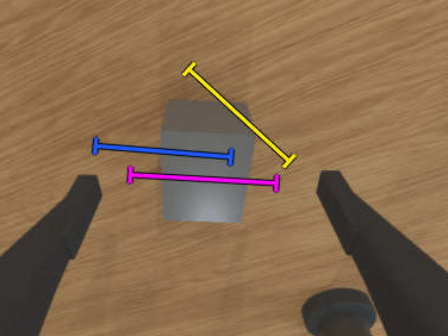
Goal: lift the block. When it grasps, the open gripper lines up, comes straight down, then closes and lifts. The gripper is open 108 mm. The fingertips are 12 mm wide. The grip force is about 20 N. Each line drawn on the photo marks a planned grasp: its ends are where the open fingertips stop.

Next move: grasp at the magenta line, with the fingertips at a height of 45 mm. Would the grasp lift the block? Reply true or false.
true
